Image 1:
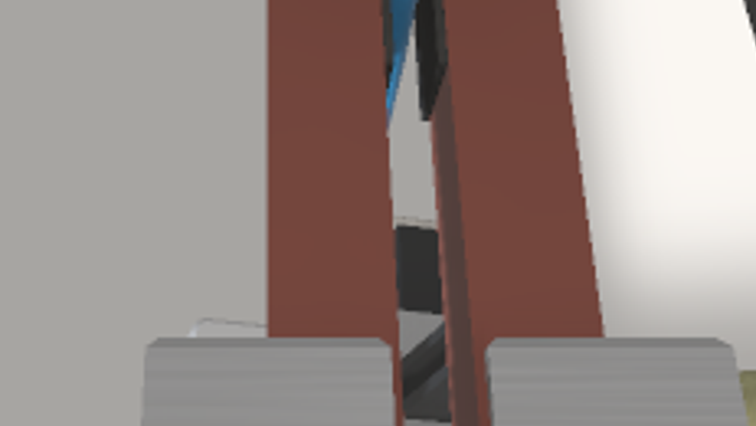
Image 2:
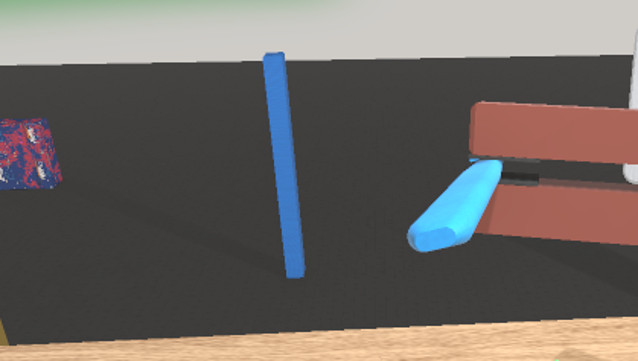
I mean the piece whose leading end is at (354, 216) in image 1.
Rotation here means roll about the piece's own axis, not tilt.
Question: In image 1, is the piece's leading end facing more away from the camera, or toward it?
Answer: away
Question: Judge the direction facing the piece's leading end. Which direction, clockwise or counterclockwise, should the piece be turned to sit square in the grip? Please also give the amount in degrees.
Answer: clockwise, 18 deg
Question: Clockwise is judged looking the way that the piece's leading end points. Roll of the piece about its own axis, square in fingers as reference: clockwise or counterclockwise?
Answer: clockwise
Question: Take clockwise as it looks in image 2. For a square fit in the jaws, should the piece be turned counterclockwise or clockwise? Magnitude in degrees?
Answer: clockwise, 18 deg
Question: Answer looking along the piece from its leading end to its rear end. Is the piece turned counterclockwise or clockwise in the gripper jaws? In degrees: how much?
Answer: counterclockwise, 18 deg
